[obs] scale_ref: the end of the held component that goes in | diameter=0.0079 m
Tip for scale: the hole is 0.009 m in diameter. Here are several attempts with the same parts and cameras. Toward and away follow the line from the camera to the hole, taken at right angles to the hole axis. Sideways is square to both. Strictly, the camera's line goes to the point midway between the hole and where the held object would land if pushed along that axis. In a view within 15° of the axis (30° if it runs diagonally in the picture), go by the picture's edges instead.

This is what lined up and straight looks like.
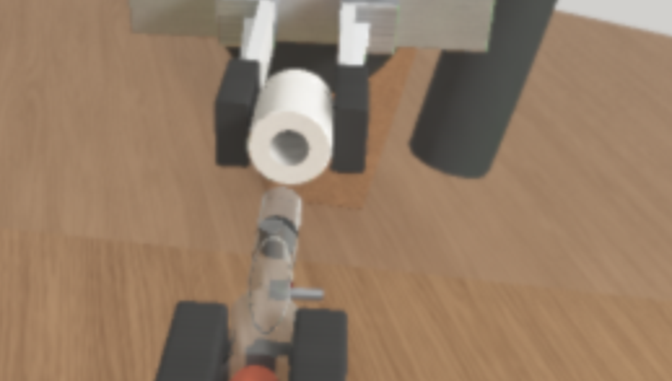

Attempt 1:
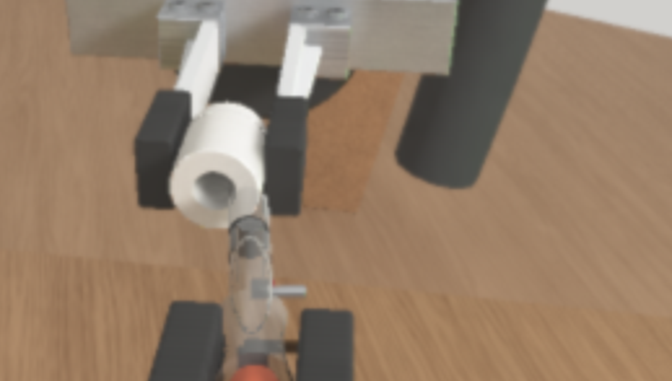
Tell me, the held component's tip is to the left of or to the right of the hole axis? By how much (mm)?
Right, 7.0 mm
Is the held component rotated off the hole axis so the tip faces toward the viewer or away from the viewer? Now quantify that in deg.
Away, 2°
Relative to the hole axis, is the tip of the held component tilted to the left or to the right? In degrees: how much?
Left, 7°
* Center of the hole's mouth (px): (214, 191)

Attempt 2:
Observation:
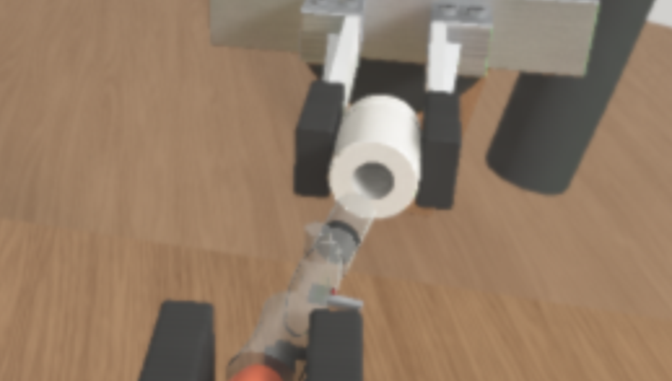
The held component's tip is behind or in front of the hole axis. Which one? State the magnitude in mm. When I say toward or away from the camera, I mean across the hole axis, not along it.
Behind, 0.7 mm
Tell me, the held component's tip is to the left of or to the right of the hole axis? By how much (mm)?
Left, 2.6 mm
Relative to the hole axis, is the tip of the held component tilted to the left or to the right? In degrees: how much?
Right, 10°
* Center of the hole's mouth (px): (373, 181)

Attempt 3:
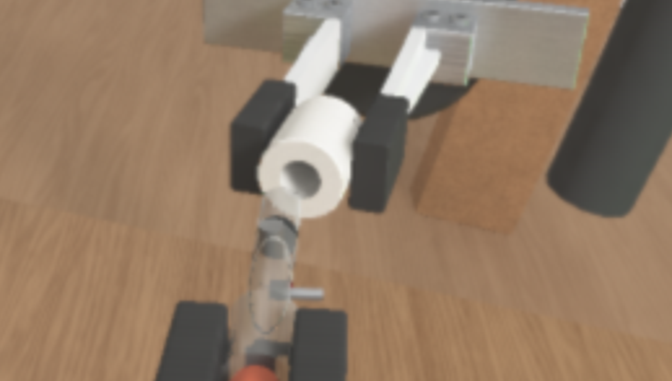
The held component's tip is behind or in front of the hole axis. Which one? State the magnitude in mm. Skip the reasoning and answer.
Behind, 1.0 mm
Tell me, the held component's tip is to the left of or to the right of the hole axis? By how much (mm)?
Left, 1.0 mm
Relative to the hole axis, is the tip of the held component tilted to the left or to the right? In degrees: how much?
Left, 11°
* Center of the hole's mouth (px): (300, 179)

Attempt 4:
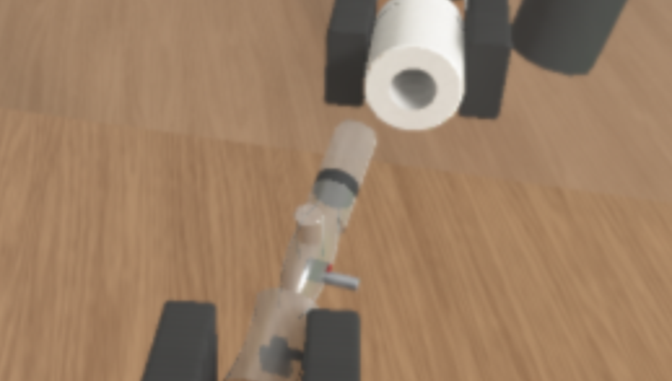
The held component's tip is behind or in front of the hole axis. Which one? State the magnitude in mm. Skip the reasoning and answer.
Behind, 4.7 mm
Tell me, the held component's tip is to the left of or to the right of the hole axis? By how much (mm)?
Left, 9.3 mm
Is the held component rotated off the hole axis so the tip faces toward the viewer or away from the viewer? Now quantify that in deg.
Toward, 17°
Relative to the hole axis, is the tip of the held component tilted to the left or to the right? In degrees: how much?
Right, 9°
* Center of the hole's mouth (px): (413, 89)

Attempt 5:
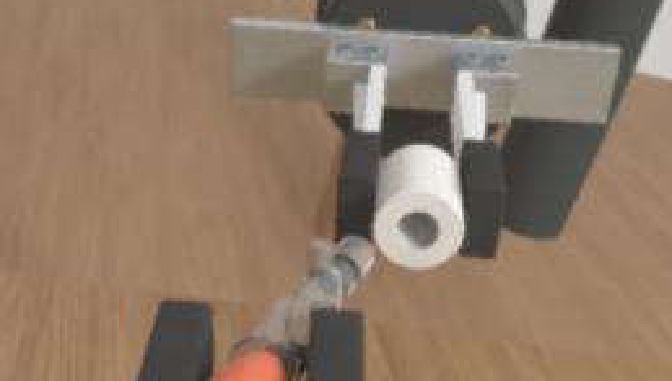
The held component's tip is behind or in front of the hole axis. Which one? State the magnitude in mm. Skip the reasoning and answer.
Behind, 2.8 mm
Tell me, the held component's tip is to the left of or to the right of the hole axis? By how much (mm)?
Left, 12.3 mm
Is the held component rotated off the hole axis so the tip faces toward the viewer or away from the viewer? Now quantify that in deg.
Away, 10°
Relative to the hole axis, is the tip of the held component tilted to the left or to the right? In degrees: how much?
Right, 12°
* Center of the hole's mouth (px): (418, 230)

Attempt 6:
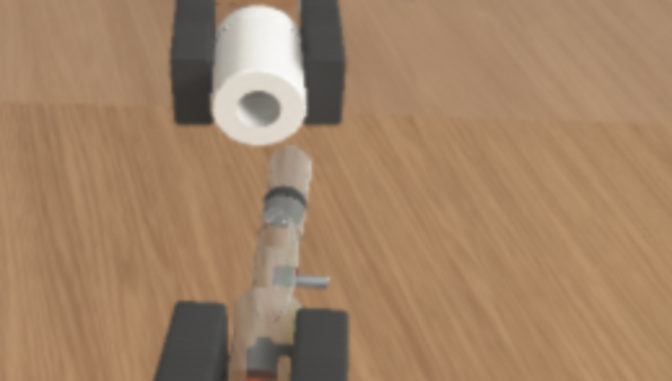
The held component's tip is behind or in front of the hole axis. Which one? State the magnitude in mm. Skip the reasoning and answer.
Behind, 4.2 mm
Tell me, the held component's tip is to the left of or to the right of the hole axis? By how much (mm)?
Right, 6.0 mm
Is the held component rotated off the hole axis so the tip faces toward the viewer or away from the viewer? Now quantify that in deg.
0°
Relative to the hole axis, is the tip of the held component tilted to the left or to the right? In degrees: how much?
Right, 7°
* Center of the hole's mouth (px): (258, 109)

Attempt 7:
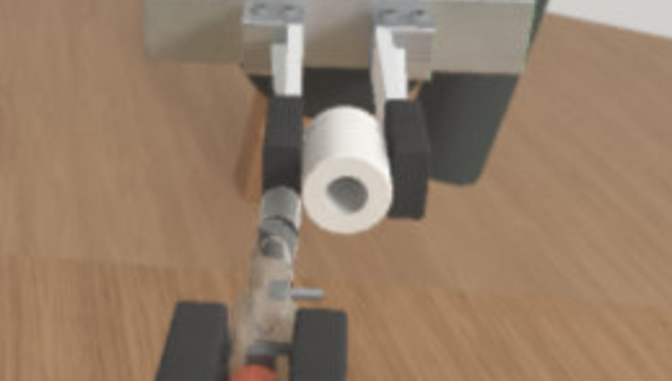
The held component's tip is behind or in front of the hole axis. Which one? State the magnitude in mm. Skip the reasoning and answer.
In front, 0.8 mm
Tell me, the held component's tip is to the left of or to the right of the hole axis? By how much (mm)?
Left, 13.0 mm
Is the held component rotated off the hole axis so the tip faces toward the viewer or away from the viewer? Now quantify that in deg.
0°
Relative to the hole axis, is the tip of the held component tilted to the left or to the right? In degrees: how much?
Right, 2°
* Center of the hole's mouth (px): (346, 195)
